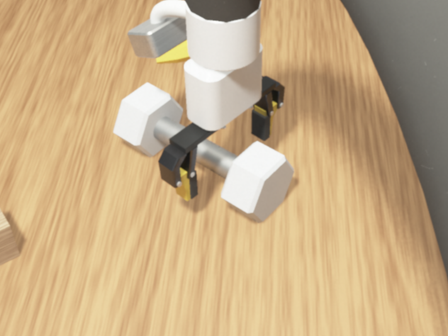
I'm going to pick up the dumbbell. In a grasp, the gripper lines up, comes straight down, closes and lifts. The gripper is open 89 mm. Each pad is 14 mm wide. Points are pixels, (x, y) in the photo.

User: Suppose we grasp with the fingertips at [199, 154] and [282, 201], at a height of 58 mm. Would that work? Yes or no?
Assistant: No
